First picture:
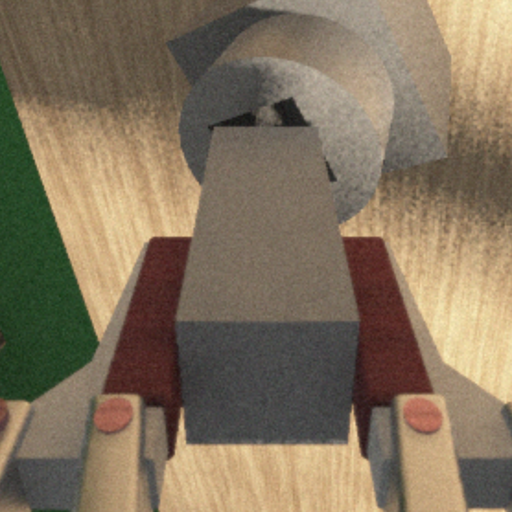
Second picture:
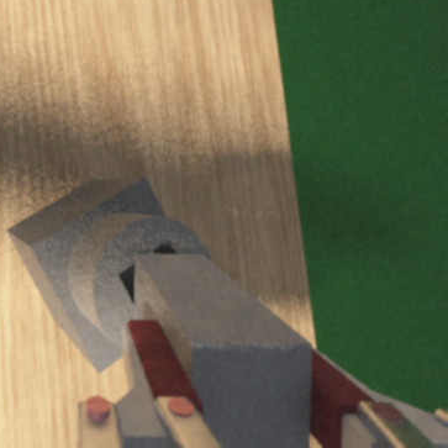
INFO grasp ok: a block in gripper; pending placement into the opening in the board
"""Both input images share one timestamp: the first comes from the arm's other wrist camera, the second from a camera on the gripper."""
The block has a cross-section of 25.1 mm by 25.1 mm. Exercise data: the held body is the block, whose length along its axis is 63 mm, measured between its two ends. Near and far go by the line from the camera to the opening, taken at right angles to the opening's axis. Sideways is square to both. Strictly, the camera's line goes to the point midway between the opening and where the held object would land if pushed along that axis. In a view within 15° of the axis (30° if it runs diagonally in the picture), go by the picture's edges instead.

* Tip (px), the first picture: [265, 171]
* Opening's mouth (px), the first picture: [271, 153]
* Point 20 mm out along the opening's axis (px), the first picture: [247, 201]
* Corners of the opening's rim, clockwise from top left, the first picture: [207, 126], [292, 96], [337, 180], [254, 202]
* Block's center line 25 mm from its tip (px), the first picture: [266, 231]
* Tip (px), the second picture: [168, 286]
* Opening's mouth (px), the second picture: [159, 285]
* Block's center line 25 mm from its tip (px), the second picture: [190, 317]
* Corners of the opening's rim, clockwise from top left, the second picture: [118, 274], [169, 239], [198, 295], [148, 333]
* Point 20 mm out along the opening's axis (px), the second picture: [190, 299]
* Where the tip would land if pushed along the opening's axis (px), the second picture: [158, 282]
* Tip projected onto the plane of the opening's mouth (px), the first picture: [273, 157]
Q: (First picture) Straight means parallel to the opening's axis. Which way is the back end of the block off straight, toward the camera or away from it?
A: Toward the camera, by 14°.
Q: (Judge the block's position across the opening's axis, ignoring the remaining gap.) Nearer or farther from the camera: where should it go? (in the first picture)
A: nearer
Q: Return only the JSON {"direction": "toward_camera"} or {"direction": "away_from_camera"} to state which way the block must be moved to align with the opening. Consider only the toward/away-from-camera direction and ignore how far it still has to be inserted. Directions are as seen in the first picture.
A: {"direction": "toward_camera"}
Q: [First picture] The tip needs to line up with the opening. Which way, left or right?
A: Left
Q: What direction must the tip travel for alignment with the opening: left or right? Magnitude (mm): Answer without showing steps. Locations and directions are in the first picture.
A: 0.7 mm left
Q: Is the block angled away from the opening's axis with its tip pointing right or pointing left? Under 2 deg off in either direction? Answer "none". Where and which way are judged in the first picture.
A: Left
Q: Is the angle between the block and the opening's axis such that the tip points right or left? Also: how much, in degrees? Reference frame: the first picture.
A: 13 deg left
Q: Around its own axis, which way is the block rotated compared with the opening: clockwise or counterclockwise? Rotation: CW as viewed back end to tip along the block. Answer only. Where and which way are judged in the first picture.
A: Clockwise
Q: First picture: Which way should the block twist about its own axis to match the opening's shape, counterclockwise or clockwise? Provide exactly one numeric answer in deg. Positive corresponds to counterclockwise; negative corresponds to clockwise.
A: 28
